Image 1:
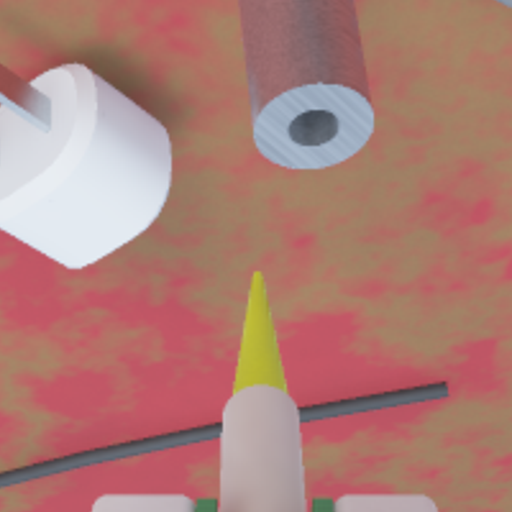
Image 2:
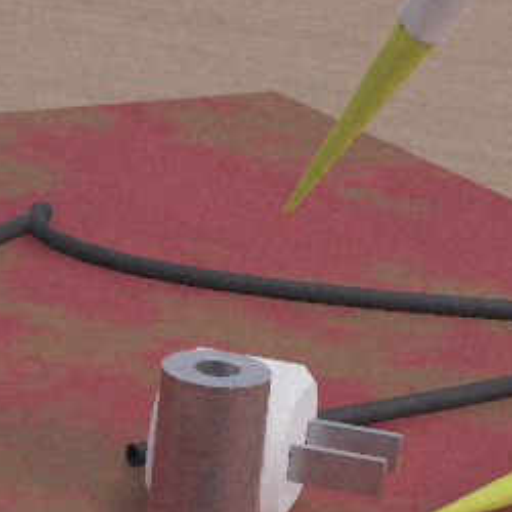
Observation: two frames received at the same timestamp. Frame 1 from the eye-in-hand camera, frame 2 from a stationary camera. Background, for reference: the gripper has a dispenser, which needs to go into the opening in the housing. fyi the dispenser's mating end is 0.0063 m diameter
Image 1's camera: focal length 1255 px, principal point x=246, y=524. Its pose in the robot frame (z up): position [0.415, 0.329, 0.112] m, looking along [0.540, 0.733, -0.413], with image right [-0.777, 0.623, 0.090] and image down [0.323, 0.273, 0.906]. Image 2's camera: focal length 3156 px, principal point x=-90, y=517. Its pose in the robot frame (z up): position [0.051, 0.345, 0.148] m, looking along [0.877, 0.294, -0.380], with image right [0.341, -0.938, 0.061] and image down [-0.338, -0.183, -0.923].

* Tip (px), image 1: x=257, y=276
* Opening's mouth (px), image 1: x=313, y=128
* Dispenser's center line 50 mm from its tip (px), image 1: x=262, y=477
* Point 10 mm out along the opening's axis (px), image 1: x=322, y=187
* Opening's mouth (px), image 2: x=216, y=368
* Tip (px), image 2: x=287, y=209
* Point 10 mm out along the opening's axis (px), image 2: x=223, y=303
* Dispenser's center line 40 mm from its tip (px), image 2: x=428, y=16
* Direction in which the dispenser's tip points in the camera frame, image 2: [-0.40, 0.59, 0.70]
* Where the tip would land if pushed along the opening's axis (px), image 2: x=271, y=360
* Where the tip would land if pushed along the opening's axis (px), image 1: x=241, y=131
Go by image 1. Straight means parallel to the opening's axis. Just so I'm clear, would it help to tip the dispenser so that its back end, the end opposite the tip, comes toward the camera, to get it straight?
No
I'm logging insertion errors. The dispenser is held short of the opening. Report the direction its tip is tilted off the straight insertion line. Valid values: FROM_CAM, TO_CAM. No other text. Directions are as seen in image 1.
FROM_CAM
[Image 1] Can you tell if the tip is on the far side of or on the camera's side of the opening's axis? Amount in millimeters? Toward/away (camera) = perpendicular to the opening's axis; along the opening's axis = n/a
Camera's side, 1.4 mm
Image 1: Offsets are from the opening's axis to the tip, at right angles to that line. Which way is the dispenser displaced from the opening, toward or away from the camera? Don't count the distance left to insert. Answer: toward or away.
toward
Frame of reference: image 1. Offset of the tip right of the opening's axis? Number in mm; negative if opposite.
-9.7
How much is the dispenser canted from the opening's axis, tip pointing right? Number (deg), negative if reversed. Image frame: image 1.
1
